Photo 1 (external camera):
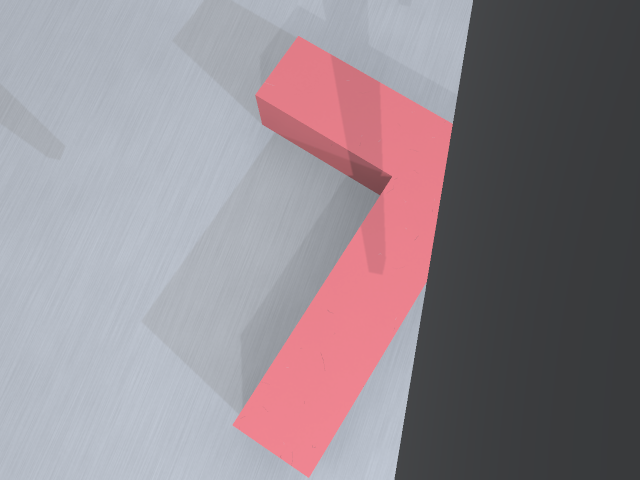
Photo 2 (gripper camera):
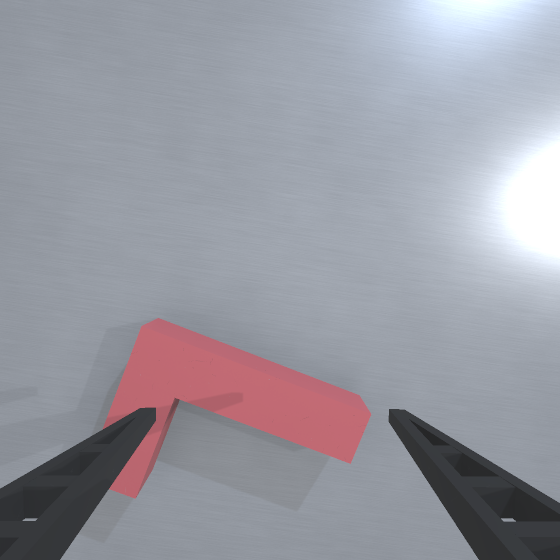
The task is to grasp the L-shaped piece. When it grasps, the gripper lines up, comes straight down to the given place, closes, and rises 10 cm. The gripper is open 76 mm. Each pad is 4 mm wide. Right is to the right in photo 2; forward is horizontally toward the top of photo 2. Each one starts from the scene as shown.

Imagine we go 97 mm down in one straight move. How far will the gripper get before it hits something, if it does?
About 49 mm

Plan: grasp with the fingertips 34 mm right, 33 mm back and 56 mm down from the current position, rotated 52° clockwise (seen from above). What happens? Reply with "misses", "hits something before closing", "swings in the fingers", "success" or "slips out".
slips out

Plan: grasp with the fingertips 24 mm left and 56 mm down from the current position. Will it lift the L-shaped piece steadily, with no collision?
No.
